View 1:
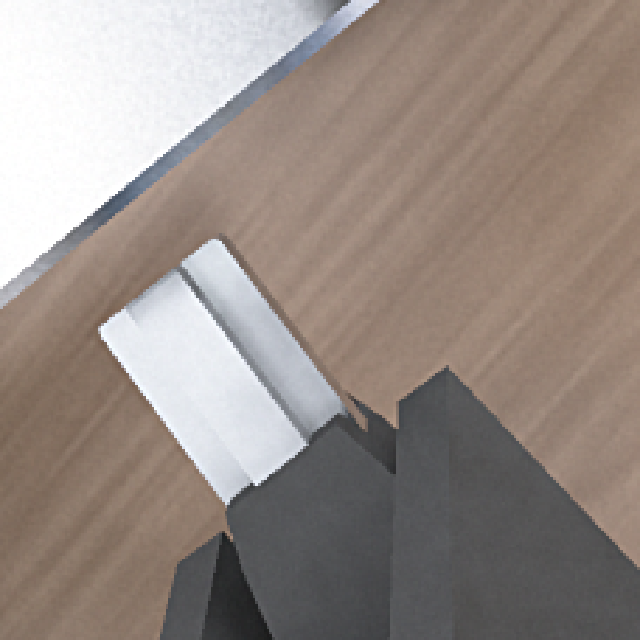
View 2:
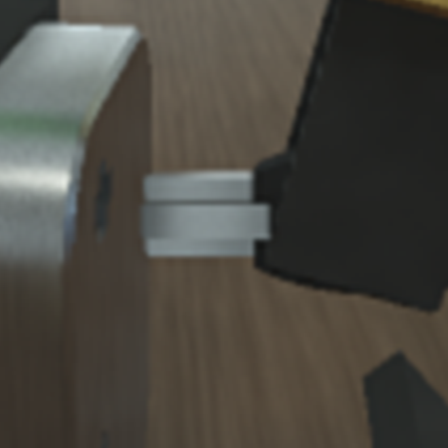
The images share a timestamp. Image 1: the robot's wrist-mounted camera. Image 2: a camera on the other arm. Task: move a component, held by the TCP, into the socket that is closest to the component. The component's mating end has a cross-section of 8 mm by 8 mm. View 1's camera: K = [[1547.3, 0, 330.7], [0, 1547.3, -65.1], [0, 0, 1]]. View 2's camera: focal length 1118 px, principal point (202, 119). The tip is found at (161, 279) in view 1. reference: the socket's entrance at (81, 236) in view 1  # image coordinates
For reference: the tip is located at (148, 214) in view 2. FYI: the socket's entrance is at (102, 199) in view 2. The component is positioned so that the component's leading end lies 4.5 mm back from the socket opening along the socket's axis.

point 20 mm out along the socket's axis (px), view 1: (320, 531)
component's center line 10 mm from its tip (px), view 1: (274, 430)
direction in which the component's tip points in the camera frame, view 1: [-0.62, -0.78, 0.12]
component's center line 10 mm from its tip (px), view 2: (244, 213)
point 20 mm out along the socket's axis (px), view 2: (298, 215)
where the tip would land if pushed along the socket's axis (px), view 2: (105, 210)
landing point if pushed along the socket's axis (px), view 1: (108, 213)
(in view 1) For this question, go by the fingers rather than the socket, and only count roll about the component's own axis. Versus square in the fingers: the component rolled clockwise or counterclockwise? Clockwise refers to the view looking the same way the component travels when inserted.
clockwise
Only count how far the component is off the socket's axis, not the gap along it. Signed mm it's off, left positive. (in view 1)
-1.8 mm
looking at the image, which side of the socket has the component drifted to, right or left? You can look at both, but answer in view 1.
right
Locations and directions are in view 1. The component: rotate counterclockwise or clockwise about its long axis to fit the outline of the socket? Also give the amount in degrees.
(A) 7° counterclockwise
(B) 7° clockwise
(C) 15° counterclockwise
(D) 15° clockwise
C
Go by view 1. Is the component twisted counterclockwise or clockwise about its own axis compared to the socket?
clockwise
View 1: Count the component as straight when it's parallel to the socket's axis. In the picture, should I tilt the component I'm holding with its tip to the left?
Yes
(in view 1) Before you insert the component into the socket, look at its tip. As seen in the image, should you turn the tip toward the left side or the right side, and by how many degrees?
The left side, 2 degrees
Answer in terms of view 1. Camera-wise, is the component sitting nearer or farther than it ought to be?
farther
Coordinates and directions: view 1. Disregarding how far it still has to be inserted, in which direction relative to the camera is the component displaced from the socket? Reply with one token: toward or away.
away
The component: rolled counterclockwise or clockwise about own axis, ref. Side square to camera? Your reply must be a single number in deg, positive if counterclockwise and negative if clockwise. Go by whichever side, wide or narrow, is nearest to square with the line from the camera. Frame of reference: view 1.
11
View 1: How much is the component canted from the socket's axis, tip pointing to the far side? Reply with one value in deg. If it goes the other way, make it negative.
5
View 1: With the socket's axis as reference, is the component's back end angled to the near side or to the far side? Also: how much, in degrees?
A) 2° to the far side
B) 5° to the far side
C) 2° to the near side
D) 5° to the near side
D
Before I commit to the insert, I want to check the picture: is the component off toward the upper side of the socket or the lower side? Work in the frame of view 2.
It's off toward the lower side in the picture.
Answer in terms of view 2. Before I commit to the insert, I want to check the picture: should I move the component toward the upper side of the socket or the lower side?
Move it toward the upper side in the picture.
